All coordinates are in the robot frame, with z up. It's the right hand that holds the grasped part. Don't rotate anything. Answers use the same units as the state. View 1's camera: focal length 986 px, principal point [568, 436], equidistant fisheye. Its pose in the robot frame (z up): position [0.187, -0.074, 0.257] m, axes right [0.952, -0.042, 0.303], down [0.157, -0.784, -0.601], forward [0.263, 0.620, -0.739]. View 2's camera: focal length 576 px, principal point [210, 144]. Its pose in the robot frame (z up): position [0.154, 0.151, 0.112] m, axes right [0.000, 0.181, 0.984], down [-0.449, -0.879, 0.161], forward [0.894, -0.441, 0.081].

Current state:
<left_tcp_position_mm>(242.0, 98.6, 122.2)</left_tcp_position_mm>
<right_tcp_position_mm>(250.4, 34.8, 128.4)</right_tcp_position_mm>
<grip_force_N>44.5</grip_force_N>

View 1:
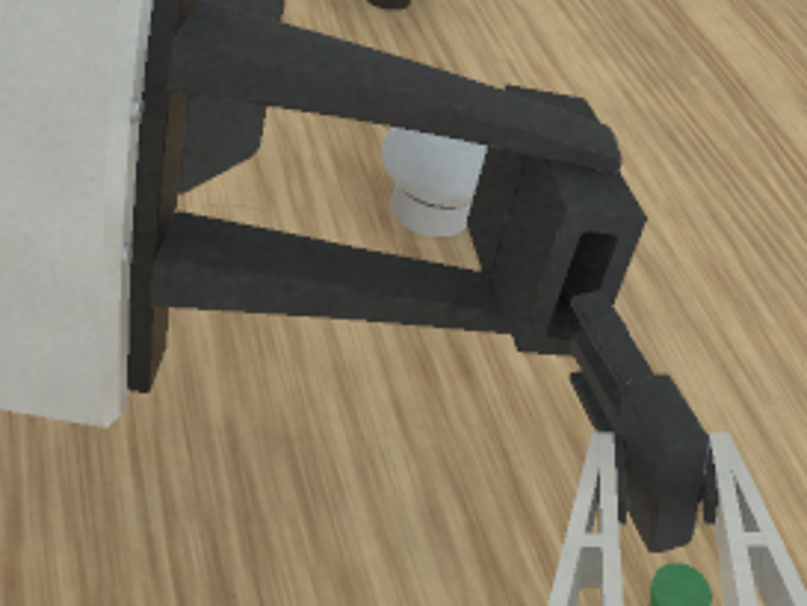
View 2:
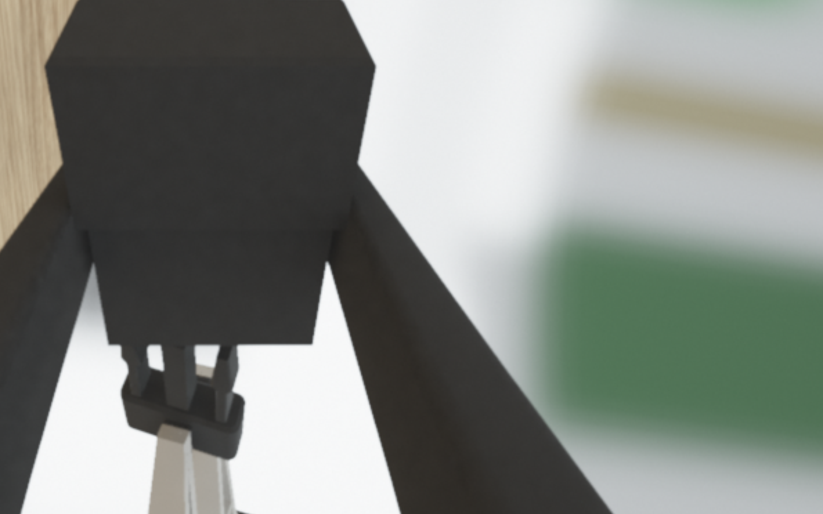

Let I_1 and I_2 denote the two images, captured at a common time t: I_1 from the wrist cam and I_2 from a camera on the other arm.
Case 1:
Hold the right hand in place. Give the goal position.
(250.4, 34.8, 128.4)
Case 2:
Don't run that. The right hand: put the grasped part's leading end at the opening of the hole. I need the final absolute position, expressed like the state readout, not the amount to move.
(248.2, 43.8, 133.5)
